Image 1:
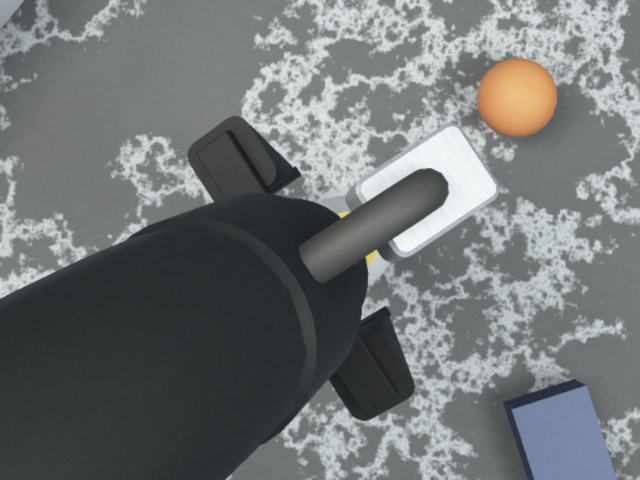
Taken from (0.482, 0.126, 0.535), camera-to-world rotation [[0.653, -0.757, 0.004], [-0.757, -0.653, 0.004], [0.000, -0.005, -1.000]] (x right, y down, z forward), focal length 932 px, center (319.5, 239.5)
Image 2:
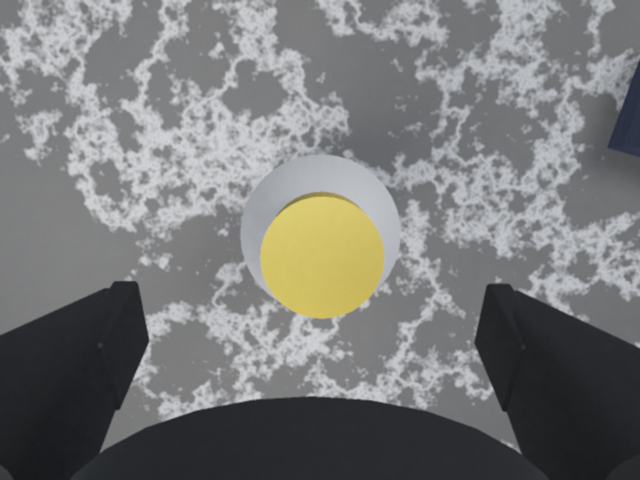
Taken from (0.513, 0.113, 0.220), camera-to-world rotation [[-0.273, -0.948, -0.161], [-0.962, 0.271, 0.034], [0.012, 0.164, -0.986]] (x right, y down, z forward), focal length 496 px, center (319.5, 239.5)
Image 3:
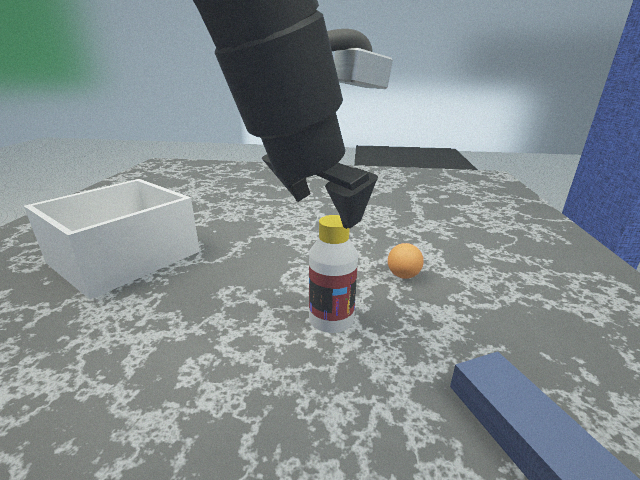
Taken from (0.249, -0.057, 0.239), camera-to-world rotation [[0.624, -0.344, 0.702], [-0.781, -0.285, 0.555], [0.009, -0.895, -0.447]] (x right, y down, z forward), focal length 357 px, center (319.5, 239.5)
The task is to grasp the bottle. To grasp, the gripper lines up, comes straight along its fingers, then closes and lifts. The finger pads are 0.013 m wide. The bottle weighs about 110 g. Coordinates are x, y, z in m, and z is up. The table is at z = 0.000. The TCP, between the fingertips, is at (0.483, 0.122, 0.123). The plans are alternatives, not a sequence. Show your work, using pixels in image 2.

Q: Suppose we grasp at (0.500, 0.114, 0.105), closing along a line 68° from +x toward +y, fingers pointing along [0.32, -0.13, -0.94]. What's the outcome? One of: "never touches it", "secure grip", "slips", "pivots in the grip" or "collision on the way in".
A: Open fingertips: (176, 195) and (467, 226)
Their height above the table: 0.105 m
Way in: clear.
The fingers overlap it by 0.008 m from their tips.
Width at the pads: 0.027 m
Once gripped, the pads press on it head-on.
Weight: about 110 g
Center of mass: (319, 222)
The pads can hold that.
Answer: secure grip

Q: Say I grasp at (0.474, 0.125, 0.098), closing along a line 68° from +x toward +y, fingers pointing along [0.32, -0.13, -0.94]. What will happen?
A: Open fingertips: (178, 305) and (443, 332)
Their height above the table: 0.098 m
Way in: clear.
The fingers overlap it by 0.004 m from their tips.
They meet a corner or a slope.
That's too steep for friction to hold.
Answer: It slips out as the fingers close.

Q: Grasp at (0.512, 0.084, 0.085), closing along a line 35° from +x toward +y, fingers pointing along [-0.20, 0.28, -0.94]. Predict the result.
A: Open fingertips: (321, 48) and (514, 211)
Their height above the table: 0.085 m
Way in: clear.
Between the pads: nothing. They close 0.021 m to the side of it.
Answer: The fingers miss it, and close on air.

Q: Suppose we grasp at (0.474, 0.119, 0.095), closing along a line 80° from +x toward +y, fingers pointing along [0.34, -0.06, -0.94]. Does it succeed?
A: Open fingertips: (202, 323) and (462, 296)
Their height above the table: 0.095 m
Way in: clear.
The fingers overlap it by 0.008 m from their tips.
They meet a corner or a slope.
That's too steep for friction to hold.
Answer: No.

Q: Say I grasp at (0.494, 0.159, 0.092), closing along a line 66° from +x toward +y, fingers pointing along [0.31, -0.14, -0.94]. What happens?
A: Open fingertips: (35, 256) and (292, 292)
Their height above the table: 0.092 m
Way in: a finger hits the bottle at (310, 315).
Answer: A finger hits the bottle on the way in.
